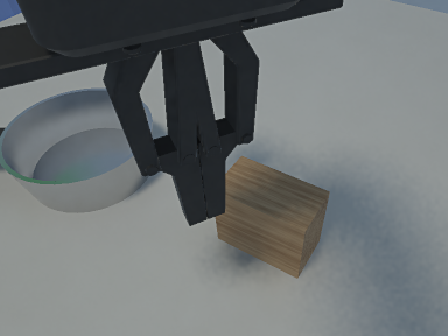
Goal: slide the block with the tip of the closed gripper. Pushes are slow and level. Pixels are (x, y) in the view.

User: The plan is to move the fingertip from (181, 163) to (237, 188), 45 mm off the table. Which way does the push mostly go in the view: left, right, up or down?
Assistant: right

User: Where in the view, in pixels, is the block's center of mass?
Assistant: (269, 217)

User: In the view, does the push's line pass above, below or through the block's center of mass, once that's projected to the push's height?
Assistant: Through it

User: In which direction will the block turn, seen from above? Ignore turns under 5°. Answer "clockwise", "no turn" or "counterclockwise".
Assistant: no turn
